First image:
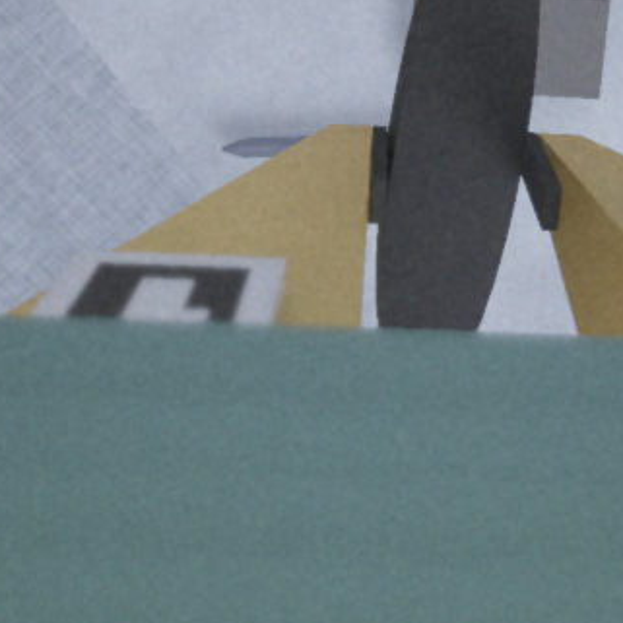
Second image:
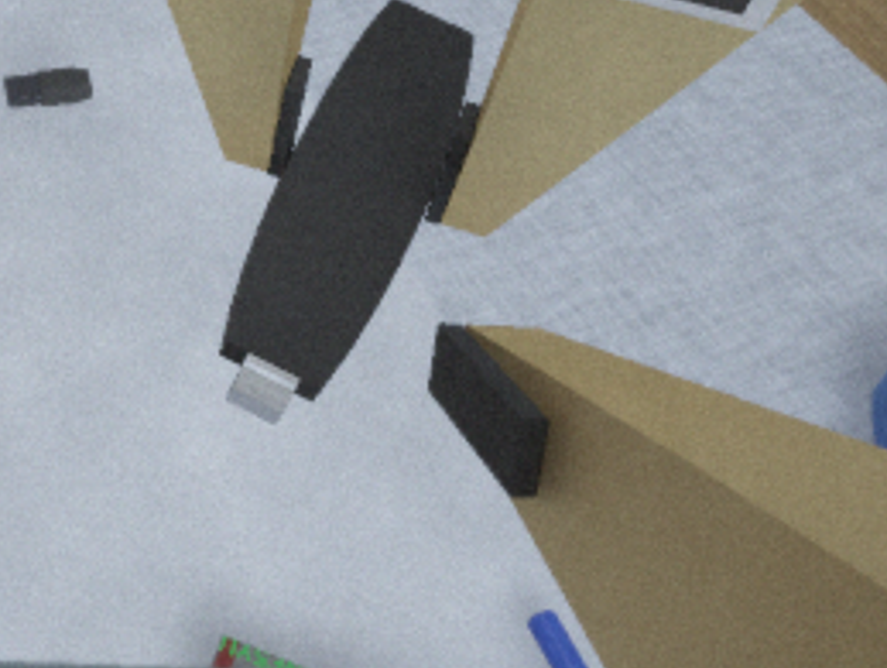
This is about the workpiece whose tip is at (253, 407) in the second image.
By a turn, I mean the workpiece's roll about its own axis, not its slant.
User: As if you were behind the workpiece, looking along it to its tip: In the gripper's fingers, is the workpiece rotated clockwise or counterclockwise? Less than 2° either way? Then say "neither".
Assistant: Counterclockwise
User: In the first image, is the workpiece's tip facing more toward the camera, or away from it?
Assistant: Away
